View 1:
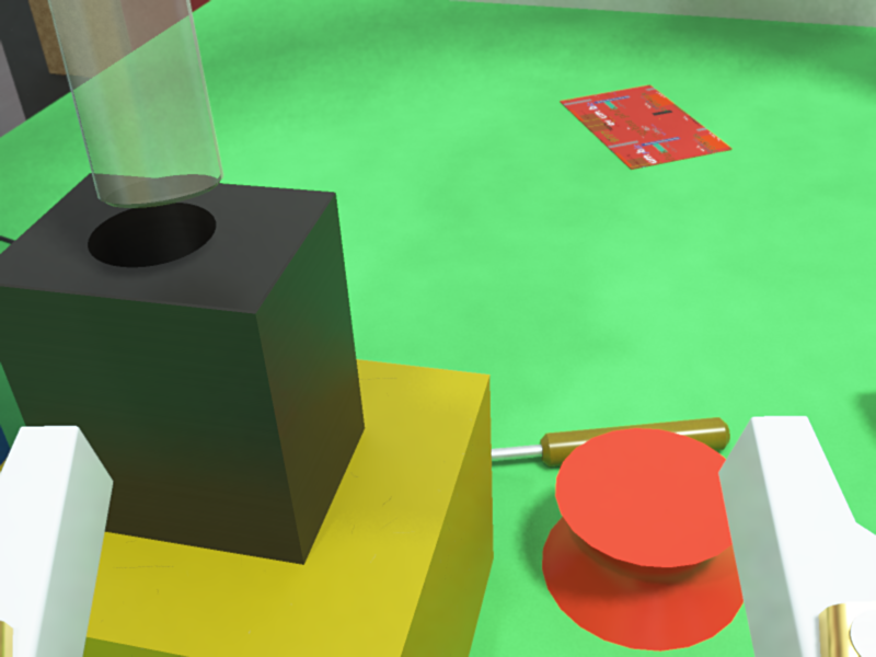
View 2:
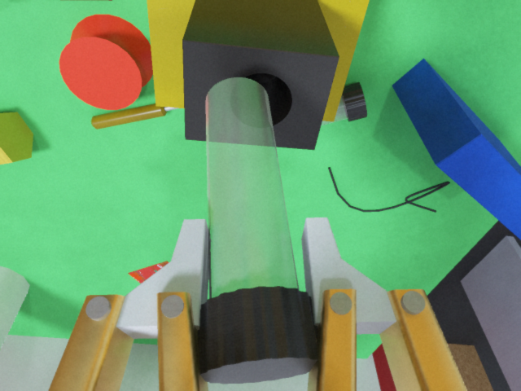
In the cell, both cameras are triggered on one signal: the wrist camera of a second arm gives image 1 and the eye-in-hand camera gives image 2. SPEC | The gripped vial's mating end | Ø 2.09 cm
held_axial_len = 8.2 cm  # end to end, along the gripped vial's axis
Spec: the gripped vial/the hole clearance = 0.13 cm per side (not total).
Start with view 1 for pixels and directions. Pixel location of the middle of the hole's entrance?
[152, 233]

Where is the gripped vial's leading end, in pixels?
[162, 190]

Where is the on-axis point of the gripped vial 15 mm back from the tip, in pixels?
[142, 101]

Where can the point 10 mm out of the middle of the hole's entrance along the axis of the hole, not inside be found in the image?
[140, 185]

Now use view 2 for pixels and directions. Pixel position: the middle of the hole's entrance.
[261, 102]

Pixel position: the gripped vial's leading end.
[237, 100]

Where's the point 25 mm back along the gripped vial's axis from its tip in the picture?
[242, 158]

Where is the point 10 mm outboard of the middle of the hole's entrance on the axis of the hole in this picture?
[261, 116]

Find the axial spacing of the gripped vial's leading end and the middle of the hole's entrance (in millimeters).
13.9 mm

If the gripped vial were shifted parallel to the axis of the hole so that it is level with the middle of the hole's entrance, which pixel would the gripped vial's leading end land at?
[238, 80]

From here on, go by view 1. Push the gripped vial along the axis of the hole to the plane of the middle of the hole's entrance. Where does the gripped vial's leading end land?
[179, 260]

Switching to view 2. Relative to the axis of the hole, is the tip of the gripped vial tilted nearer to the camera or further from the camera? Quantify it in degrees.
nearer, 11°

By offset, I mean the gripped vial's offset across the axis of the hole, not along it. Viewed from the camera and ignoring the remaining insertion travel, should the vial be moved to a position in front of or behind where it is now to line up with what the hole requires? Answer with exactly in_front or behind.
behind

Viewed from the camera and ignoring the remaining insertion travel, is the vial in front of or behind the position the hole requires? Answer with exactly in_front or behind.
in_front

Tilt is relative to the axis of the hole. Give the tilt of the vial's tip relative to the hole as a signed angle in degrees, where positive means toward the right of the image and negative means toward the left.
-5°

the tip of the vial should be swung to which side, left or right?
right

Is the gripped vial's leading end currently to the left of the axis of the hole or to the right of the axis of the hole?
left

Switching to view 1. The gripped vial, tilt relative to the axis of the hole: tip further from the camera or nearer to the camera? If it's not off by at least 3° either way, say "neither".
nearer

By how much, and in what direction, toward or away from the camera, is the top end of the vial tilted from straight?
12° away from the camera
